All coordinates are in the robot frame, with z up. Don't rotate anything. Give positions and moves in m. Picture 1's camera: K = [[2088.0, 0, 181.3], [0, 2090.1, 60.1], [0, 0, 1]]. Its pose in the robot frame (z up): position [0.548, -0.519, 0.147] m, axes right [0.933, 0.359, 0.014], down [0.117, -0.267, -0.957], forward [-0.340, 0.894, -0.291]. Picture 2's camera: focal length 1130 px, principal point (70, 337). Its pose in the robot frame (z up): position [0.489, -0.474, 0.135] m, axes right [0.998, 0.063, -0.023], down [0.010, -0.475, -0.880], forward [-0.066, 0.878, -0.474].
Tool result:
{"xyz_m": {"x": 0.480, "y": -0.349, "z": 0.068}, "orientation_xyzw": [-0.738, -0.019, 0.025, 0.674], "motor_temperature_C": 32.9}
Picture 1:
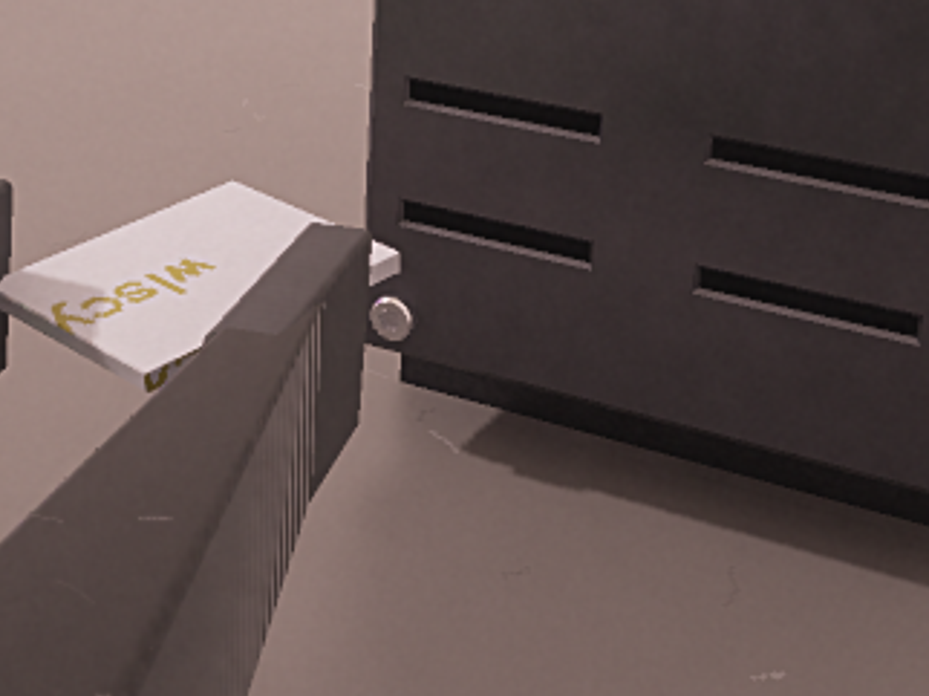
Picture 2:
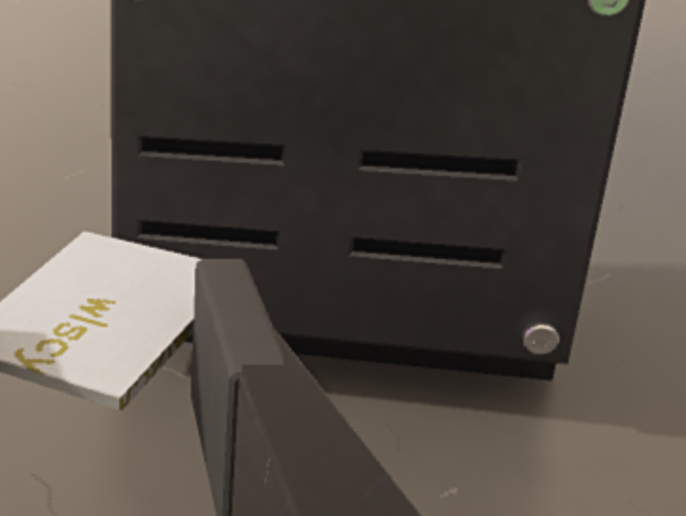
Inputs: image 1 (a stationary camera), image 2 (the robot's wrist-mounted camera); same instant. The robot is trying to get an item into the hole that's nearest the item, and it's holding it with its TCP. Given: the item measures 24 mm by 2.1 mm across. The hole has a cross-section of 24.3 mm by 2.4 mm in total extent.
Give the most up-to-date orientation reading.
[-0.738, -0.019, 0.025, 0.674]
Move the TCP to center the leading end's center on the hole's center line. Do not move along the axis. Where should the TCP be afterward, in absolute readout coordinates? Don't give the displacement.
{"x": 0.480, "y": -0.349, "z": 0.068}
